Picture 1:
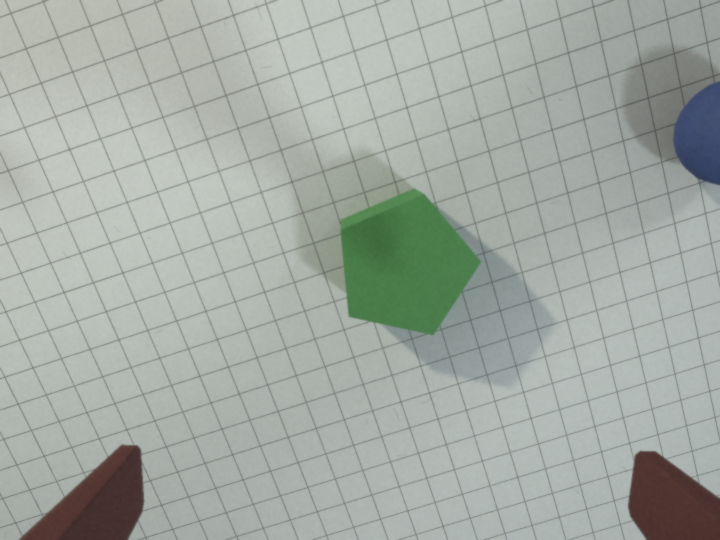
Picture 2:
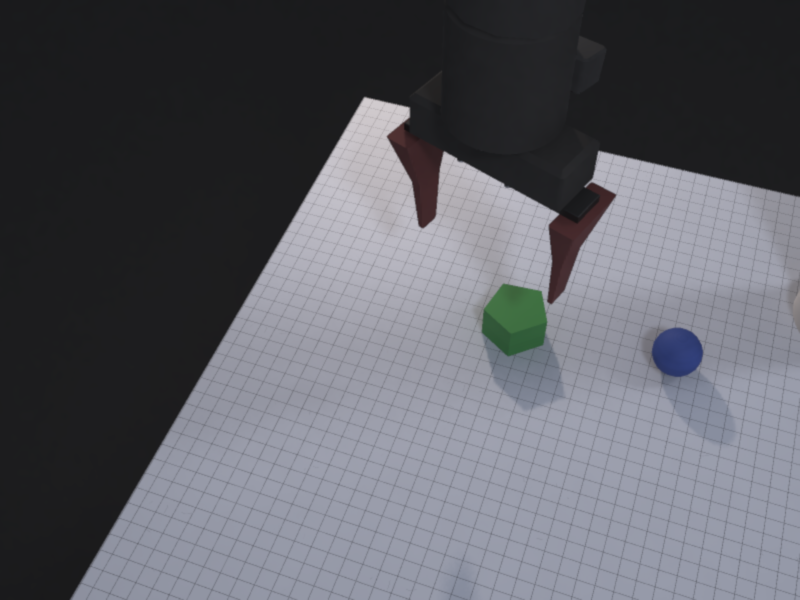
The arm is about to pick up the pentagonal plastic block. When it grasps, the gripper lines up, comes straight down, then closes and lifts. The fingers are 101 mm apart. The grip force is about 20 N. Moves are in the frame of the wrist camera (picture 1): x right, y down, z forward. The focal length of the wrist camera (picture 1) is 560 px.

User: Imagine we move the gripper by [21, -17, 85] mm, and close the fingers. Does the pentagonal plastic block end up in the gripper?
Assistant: No.

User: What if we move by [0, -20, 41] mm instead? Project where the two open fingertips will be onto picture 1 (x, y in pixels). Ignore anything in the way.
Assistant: [200, 349] and [560, 355]

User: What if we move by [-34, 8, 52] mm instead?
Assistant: [94, 437] and [434, 442]

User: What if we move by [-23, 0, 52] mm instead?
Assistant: [134, 411] and [472, 415]

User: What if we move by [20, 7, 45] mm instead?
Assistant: [273, 442] and [623, 446]
